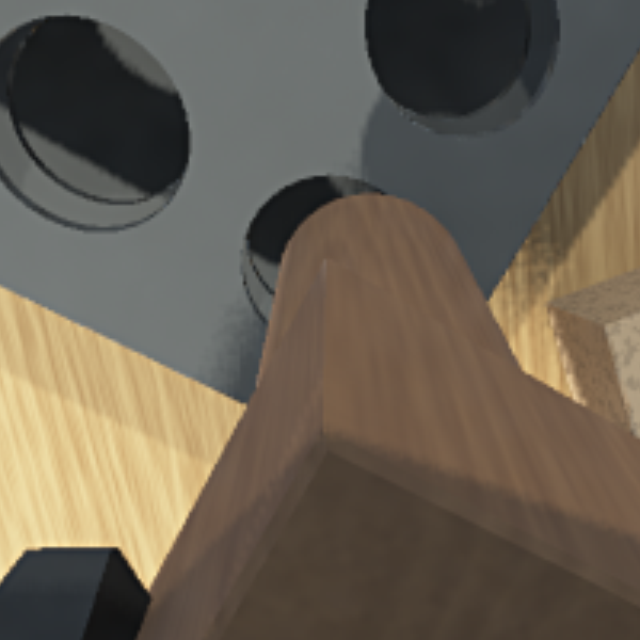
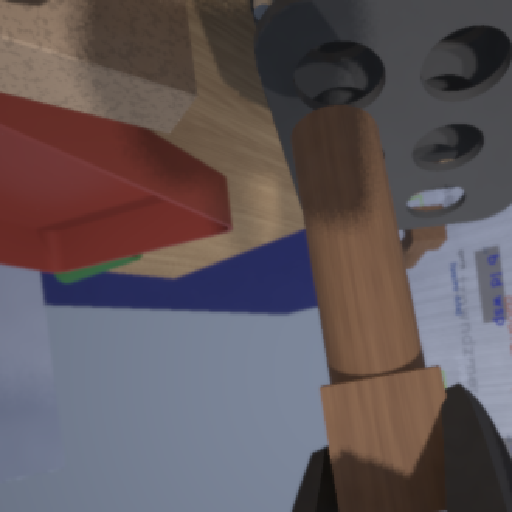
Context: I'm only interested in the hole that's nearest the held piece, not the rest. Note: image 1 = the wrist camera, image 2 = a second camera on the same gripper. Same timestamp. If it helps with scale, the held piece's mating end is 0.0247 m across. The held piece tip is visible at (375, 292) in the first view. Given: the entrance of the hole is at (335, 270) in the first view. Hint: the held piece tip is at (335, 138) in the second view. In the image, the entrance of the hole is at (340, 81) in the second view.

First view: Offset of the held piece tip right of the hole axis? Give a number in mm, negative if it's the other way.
4.6

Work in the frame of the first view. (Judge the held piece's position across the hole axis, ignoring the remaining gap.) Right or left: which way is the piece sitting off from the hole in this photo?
right

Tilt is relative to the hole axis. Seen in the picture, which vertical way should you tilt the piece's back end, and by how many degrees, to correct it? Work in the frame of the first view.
Down, 2°

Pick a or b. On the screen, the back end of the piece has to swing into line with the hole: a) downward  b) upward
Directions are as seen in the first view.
a

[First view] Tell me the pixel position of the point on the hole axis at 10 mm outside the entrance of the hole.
(338, 289)

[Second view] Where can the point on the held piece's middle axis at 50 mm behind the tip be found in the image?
(365, 306)

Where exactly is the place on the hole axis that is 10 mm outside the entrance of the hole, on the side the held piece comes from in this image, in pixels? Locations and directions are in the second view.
(344, 112)

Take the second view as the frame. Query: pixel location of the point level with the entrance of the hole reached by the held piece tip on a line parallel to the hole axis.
(329, 91)

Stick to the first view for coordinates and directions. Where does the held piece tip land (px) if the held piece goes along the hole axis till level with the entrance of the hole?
(367, 264)

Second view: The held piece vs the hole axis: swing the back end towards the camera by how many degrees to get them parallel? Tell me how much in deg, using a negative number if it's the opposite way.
0
